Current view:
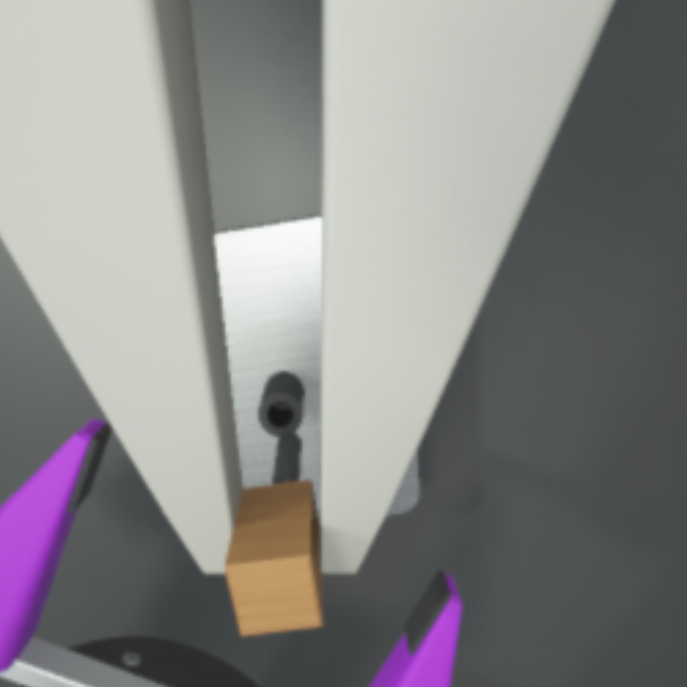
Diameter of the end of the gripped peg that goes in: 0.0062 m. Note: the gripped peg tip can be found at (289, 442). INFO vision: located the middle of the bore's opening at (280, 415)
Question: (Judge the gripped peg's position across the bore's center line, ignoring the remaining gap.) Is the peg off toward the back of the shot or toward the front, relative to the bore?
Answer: Toward the back
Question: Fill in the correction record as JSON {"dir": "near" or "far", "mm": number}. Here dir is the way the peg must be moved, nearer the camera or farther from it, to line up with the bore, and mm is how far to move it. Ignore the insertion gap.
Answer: {"dir": "near", "mm": 5.4}
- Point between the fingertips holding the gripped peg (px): (281, 542)
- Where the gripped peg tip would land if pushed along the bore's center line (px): (290, 438)
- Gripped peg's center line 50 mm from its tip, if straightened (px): (280, 525)
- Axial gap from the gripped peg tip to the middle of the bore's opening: 0.33 cm
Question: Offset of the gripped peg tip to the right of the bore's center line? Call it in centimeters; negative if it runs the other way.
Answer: +0.32
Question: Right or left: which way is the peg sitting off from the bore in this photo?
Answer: right
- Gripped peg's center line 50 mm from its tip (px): (280, 536)
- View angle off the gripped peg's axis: 21°
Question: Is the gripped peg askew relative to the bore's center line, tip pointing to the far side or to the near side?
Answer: Near side
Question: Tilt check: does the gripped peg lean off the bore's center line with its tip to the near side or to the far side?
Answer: Near side
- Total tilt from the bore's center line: 3°
